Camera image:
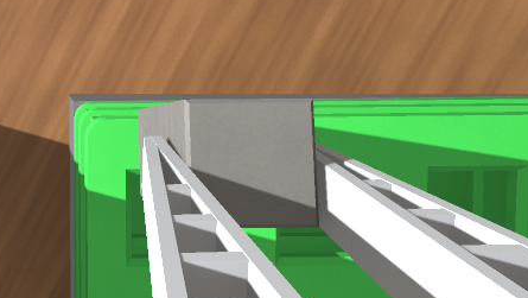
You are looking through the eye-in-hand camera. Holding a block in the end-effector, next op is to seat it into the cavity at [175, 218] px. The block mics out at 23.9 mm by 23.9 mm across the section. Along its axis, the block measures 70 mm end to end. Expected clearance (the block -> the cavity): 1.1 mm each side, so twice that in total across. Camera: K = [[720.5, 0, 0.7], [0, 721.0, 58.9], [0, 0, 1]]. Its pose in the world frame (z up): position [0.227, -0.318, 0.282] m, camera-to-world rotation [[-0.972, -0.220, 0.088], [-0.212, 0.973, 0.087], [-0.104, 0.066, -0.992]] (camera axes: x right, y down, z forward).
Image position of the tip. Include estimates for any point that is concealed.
(181, 151)
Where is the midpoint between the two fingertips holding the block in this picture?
(218, 160)
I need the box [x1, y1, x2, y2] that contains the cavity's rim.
[132, 174, 219, 260]
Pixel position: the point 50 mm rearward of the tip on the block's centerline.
(225, 158)
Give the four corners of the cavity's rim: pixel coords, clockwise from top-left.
(132, 175), (219, 174), (218, 260), (132, 260)
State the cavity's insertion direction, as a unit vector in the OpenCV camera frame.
[0.01, -0.06, 1.00]
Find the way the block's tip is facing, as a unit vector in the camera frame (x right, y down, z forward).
[0.06, 0.10, 0.99]
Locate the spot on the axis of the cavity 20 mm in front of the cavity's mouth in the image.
(192, 238)
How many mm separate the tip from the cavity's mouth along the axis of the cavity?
12.2 mm
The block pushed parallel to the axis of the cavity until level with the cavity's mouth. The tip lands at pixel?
(171, 144)
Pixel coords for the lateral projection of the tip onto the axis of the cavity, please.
(185, 230)
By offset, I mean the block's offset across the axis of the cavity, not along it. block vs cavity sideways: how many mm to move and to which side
1.6 mm, right
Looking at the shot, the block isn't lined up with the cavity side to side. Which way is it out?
Left
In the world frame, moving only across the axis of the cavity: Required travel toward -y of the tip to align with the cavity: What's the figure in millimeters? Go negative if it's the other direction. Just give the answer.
-21.7
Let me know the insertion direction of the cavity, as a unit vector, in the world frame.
[0.09, 0.02, -1.00]
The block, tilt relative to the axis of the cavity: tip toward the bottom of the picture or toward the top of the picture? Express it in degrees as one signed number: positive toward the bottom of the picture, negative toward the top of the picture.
9
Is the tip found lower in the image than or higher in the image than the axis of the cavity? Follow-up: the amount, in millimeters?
higher, 22.5 mm
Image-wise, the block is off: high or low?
High
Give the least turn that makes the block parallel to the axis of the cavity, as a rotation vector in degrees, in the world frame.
[-8, -5, -1]
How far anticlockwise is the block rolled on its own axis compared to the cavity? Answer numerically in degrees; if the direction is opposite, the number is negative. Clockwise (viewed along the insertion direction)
0
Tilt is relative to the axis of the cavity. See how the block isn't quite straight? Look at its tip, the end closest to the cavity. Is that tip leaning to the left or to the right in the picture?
Right
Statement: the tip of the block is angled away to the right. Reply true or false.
true
